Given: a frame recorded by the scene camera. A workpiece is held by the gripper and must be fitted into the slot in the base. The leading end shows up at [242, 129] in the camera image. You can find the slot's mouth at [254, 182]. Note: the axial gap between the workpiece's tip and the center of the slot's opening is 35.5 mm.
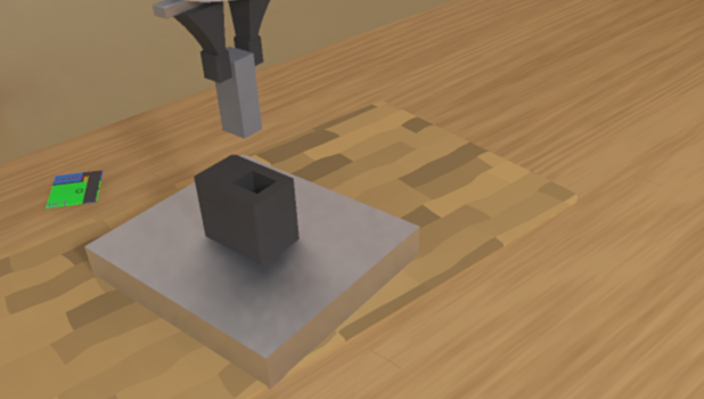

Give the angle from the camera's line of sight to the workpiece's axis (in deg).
63°
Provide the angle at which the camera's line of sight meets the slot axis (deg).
58°
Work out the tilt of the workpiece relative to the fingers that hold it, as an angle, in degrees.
0°
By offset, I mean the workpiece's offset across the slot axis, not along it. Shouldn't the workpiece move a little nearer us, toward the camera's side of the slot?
Yes
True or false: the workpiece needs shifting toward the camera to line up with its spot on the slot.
True
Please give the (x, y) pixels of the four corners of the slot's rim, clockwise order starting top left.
[232, 182], [252, 170], [277, 181], [257, 194]
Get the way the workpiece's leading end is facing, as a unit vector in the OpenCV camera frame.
[0.05, 0.80, 0.60]
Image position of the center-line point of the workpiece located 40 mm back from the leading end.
[233, 66]
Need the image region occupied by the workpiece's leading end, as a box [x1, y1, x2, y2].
[222, 120, 262, 139]
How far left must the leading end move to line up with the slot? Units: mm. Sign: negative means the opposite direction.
-3.2
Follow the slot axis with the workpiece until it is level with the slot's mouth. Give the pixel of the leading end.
[249, 179]
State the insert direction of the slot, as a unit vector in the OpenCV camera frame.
[0.05, 0.80, 0.60]
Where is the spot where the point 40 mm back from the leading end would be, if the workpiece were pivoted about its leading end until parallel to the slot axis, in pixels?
[233, 66]
